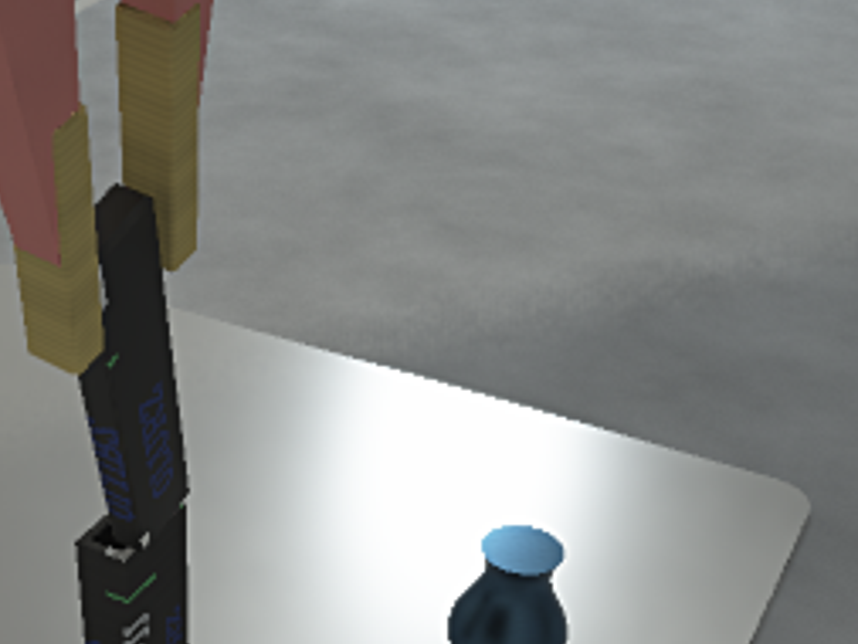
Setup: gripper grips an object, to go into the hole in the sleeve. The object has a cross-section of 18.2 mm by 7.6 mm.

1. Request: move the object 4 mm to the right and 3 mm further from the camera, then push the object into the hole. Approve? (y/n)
No. That move goes the wrong way. Swing the object's rear end 4 degrees to the right and 20 degrees further from the camera, pivoting on its tip. Shift the object 4 mm to the left and 3 mm further from the camera. Then guide it straight in.
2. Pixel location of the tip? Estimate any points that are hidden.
[152, 517]
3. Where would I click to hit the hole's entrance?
[131, 522]
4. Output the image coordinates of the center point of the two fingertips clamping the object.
[115, 299]
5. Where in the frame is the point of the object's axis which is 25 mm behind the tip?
[139, 442]
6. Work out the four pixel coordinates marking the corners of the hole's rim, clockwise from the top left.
[90, 539], [140, 495], [171, 506], [122, 551]
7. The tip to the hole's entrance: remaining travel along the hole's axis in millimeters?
3 mm
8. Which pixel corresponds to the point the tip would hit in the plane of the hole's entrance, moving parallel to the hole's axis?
[152, 529]
